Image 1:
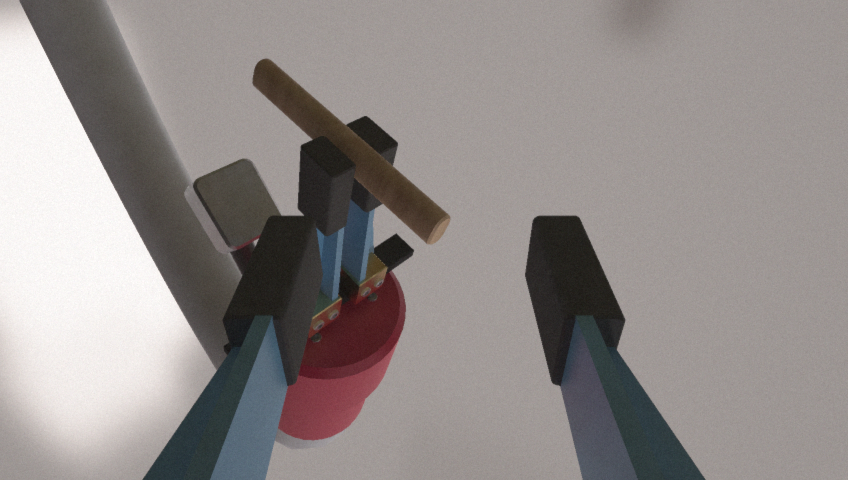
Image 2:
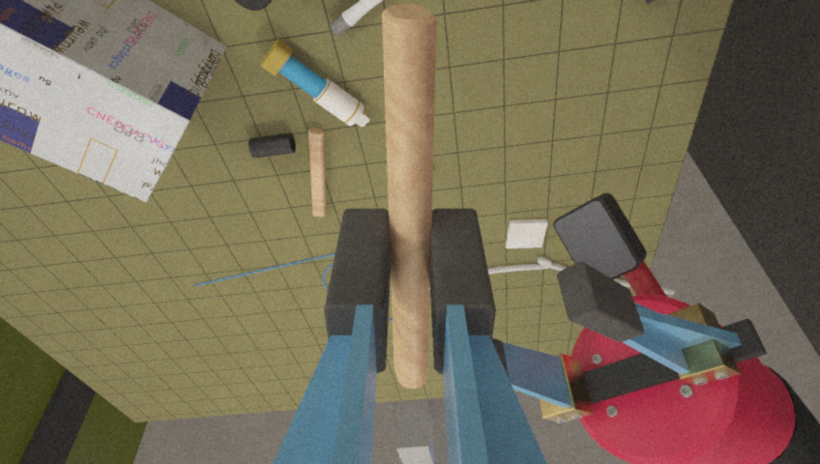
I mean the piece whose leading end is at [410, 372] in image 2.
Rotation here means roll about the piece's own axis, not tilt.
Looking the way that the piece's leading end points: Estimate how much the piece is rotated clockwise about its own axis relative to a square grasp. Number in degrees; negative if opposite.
-14.5
